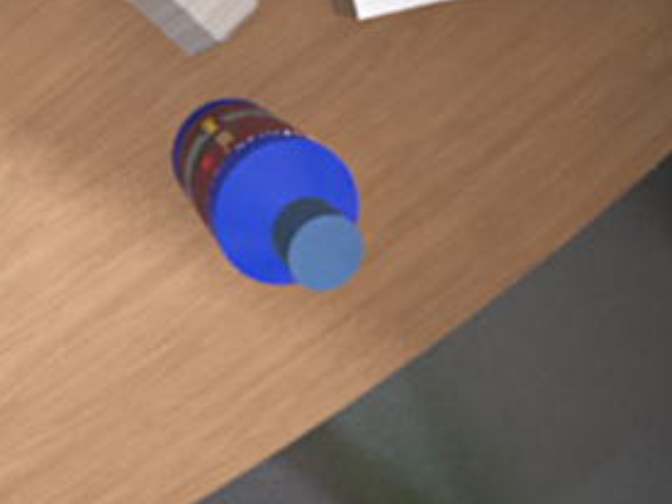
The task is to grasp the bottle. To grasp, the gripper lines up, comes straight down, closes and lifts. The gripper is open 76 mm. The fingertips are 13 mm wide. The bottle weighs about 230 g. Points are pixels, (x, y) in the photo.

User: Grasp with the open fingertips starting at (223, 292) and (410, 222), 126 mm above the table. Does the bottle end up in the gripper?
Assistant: Yes.
